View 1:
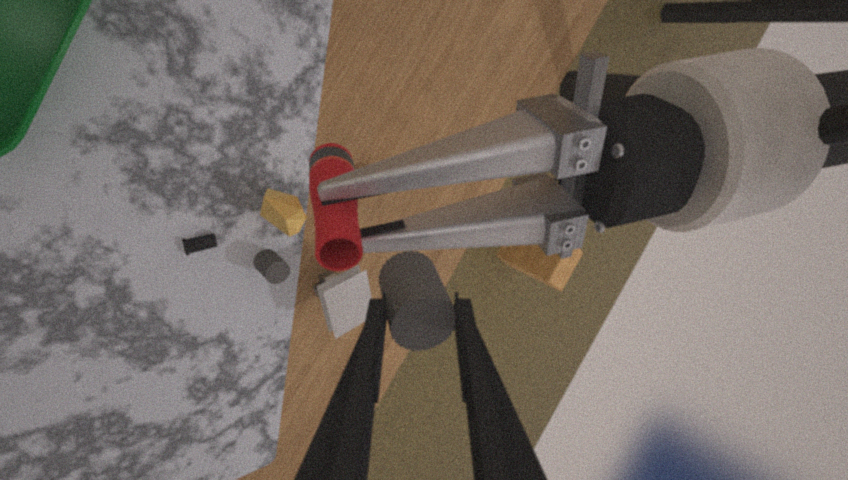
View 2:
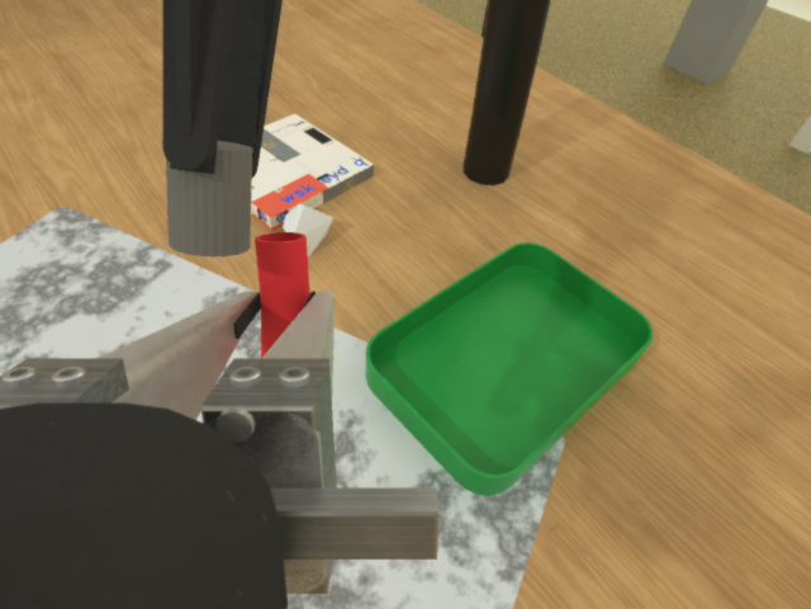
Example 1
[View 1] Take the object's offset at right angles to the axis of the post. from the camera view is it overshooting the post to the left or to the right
to the right
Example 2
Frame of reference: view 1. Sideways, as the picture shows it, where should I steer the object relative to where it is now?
Further left
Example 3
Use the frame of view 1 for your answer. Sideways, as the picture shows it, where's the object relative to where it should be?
Too far right
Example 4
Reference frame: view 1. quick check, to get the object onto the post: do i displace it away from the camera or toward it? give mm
toward the camera, 14.2 mm
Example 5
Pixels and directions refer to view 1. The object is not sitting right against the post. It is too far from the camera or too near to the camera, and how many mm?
Too far from the camera, by 14.2 mm.
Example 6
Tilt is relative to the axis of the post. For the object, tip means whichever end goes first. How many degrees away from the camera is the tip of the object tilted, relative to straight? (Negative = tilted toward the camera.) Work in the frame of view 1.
7.6°
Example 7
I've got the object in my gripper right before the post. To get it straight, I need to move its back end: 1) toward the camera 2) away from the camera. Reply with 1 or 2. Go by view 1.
2
